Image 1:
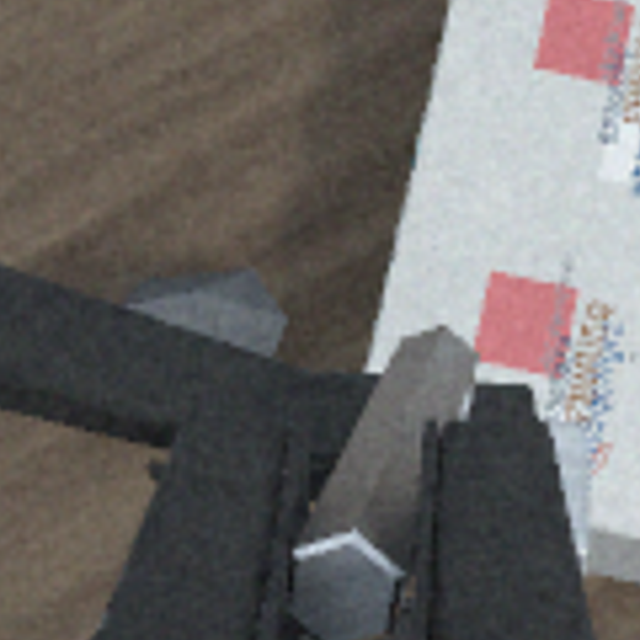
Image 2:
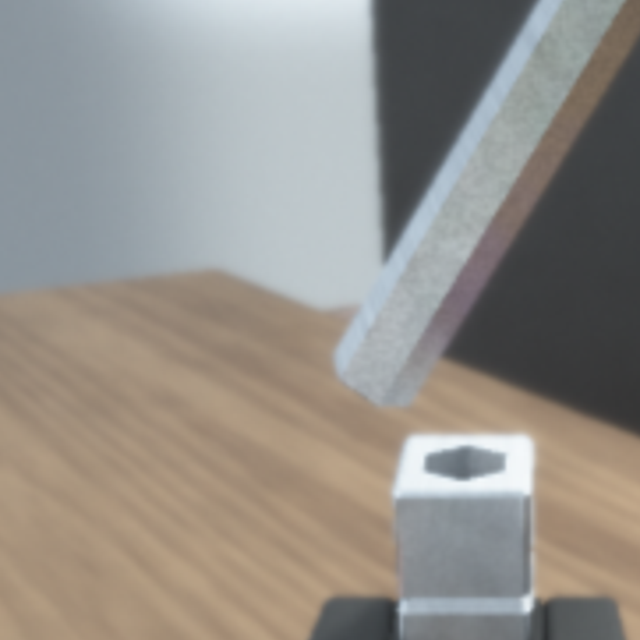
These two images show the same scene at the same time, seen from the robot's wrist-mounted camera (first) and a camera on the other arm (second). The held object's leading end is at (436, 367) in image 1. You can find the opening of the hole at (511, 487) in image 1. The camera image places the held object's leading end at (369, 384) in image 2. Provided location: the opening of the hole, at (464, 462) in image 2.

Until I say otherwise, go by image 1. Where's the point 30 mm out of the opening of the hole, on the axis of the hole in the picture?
(511, 369)

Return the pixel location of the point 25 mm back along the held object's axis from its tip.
(401, 451)

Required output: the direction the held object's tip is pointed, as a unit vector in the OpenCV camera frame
[0.08, -0.18, 0.98]

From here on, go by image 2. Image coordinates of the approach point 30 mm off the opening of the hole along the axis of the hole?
(454, 105)

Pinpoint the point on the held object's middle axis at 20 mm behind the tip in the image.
(495, 174)

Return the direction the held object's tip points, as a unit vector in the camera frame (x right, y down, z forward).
[-0.52, 0.75, 0.41]

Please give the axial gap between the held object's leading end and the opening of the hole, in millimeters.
9

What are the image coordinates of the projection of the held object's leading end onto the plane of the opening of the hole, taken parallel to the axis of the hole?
(374, 490)

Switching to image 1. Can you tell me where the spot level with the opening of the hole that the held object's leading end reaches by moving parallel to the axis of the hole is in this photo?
(439, 403)

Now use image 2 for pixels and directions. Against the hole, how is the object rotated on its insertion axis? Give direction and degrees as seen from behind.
Anticlockwise 18°

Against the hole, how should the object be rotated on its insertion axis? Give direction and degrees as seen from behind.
Clockwise 18°

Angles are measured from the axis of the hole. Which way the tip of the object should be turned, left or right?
It should be turned to the right.

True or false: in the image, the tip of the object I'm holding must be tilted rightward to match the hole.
True

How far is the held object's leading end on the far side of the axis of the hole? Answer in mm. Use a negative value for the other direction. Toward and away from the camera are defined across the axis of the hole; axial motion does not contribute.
-5

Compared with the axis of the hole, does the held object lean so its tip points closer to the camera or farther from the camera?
Farther

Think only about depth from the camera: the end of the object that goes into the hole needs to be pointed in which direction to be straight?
Toward the camera
